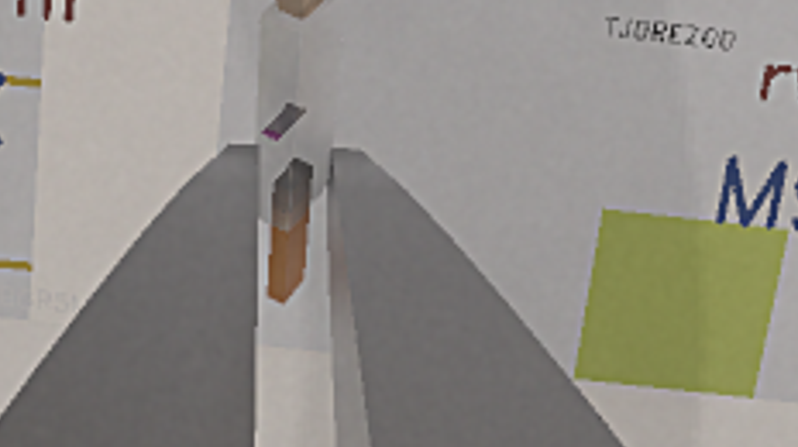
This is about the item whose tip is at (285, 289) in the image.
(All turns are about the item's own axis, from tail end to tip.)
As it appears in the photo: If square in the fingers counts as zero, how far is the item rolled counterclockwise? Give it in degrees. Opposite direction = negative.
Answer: -30.0

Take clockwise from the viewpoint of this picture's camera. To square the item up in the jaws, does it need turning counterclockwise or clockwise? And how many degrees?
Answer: 30.0° counterclockwise
